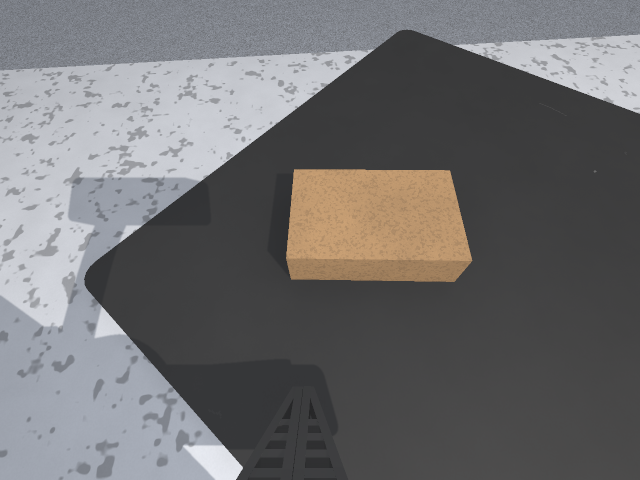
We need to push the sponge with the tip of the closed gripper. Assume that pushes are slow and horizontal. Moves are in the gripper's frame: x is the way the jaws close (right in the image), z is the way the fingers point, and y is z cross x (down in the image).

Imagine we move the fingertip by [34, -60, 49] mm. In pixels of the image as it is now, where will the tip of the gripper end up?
[368, 240]

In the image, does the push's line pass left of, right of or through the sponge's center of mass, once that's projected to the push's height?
Through it

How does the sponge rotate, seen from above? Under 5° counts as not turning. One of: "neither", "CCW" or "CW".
neither

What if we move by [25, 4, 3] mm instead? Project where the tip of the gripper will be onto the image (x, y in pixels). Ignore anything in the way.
[358, 396]

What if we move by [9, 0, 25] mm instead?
[323, 362]
